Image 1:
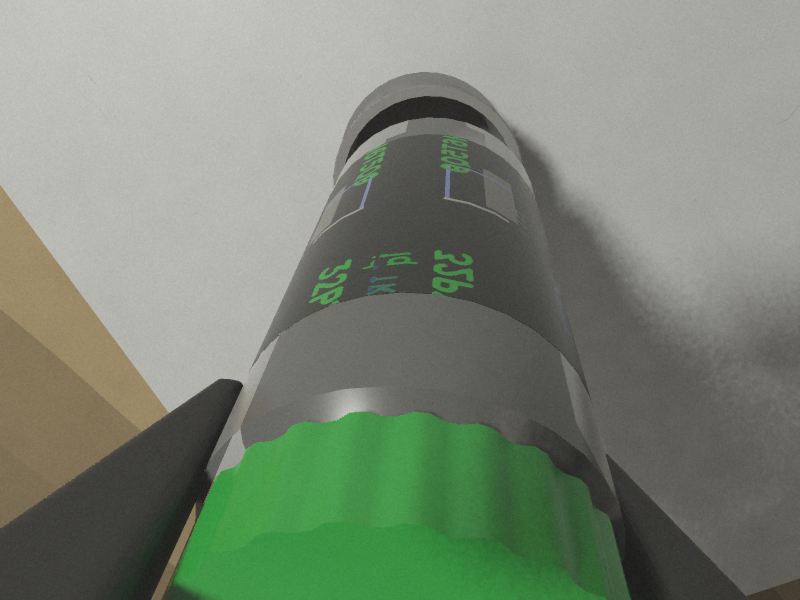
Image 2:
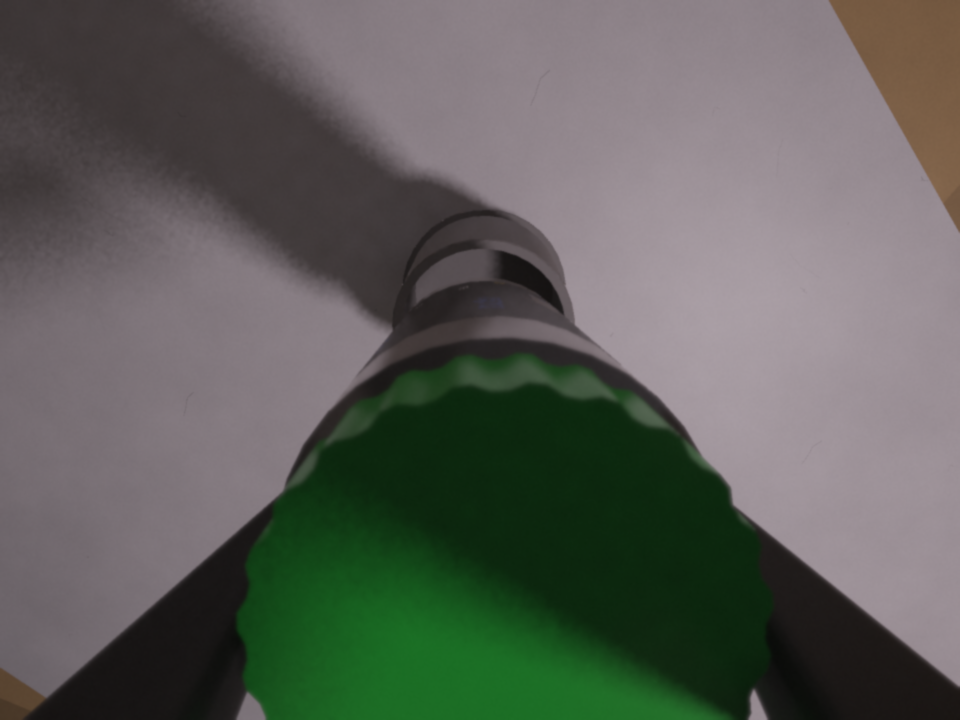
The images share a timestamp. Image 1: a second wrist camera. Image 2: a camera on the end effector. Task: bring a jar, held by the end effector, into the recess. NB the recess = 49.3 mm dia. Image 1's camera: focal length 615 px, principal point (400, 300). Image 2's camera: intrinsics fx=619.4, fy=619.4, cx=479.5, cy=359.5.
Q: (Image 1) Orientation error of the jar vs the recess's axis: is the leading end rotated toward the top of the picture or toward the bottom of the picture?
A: up

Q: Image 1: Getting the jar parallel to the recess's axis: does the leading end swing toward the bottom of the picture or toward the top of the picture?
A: down

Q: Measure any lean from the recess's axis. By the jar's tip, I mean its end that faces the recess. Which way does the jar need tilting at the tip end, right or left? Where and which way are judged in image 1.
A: Left

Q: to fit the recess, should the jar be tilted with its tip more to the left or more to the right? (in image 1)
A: left

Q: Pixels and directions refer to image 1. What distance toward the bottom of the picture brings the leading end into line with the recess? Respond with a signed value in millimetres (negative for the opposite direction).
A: -0.4

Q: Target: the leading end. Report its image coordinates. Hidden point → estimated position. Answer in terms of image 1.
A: (432, 216)

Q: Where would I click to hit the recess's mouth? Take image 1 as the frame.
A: (428, 186)

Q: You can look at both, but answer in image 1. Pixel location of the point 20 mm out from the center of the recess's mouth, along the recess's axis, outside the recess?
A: (431, 201)

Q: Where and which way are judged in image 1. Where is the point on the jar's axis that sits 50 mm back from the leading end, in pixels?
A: (422, 338)

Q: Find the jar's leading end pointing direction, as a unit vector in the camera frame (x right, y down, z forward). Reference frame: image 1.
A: [0.08, -0.53, 0.85]

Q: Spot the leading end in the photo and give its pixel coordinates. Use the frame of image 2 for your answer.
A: (482, 372)

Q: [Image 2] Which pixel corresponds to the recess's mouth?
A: (483, 330)

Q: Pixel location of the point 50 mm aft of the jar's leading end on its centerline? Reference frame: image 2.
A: (488, 436)

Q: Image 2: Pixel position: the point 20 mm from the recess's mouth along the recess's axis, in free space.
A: (483, 354)

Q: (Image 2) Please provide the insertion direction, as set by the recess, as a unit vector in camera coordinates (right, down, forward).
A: [0.01, -0.38, 0.93]

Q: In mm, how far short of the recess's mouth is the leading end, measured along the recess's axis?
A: 33.3 mm

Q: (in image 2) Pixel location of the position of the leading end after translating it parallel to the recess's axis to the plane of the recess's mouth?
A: (483, 328)

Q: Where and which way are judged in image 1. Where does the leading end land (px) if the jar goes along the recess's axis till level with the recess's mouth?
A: (428, 187)
